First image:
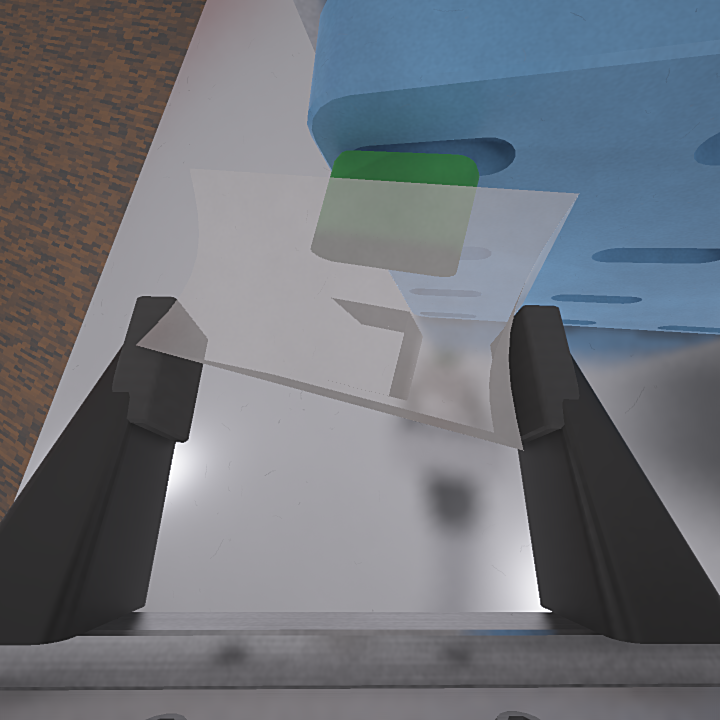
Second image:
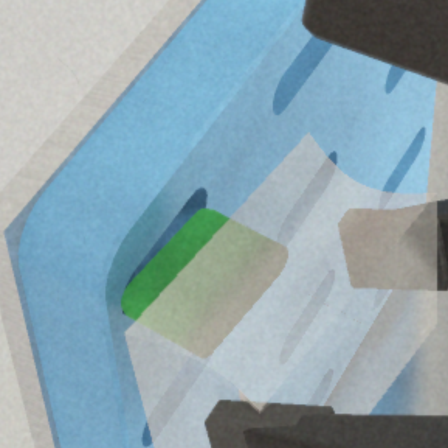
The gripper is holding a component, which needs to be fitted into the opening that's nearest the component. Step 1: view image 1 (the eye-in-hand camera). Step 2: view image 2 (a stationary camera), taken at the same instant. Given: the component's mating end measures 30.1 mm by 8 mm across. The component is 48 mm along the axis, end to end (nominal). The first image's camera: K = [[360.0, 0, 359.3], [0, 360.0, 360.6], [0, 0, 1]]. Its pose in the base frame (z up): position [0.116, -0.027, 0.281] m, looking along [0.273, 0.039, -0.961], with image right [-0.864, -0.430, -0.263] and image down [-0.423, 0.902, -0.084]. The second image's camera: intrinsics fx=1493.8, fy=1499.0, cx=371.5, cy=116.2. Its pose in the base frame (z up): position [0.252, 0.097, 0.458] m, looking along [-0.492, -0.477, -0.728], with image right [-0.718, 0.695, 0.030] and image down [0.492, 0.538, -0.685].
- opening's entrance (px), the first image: (426, 161)
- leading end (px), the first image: (404, 165)
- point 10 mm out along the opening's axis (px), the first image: (421, 208)
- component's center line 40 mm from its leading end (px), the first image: (355, 356)
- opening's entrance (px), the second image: (165, 250)
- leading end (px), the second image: (165, 258)
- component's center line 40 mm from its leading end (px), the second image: (324, 344)
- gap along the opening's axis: 3 mm
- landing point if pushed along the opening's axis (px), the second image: (154, 254)
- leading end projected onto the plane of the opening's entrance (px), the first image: (405, 152)
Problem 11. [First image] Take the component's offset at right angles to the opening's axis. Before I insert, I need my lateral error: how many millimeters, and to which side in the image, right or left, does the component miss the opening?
4 mm, left
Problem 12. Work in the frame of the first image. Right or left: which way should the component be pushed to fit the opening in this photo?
It should be pushed to the right.
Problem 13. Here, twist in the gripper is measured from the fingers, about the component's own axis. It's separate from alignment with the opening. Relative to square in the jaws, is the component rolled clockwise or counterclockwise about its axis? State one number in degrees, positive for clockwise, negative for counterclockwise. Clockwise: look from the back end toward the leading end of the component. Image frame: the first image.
-18
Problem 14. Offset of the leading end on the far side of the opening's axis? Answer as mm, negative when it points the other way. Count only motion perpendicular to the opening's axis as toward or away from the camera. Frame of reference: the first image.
-2
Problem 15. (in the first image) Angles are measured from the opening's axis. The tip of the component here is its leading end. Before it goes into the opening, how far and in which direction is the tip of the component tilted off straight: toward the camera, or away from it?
2° away from the camera
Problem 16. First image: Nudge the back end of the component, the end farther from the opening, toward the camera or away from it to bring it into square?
Away from it
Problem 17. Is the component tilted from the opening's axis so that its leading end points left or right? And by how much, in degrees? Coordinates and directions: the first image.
right, 8 degrees
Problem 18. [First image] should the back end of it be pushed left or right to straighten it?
right
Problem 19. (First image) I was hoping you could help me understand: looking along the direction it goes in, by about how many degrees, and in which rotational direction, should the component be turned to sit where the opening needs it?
2° clockwise
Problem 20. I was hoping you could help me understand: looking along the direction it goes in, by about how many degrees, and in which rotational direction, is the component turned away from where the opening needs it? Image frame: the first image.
2° counterclockwise
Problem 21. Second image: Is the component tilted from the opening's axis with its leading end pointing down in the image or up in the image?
up
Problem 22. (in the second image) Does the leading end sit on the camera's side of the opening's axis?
yes
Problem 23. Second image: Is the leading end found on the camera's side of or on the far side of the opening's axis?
camera's side
